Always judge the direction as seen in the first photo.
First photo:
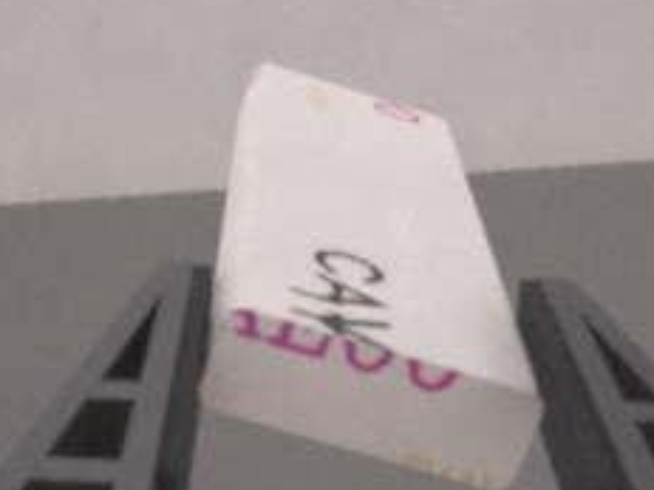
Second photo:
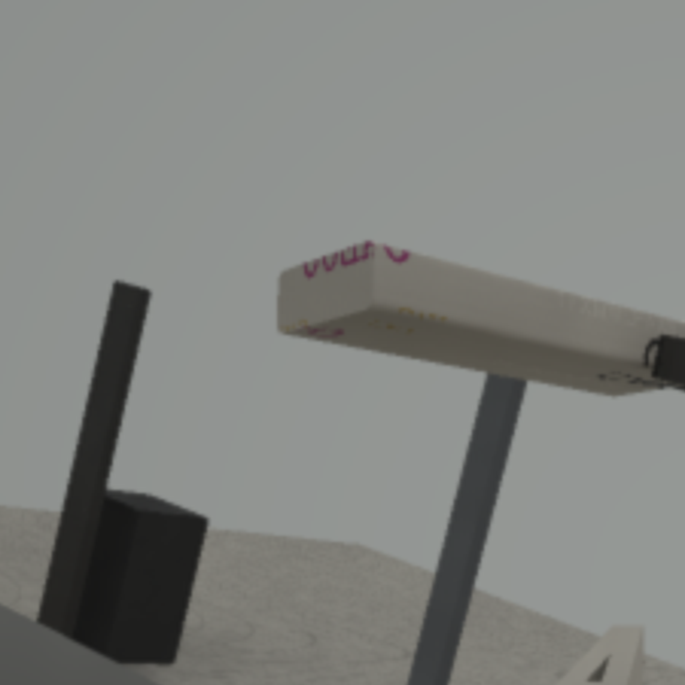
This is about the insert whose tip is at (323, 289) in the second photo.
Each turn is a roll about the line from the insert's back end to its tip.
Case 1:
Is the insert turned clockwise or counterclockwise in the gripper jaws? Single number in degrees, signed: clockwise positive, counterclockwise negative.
16

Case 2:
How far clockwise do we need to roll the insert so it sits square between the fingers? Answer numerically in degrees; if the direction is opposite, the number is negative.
-16

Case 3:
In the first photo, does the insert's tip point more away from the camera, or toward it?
Away
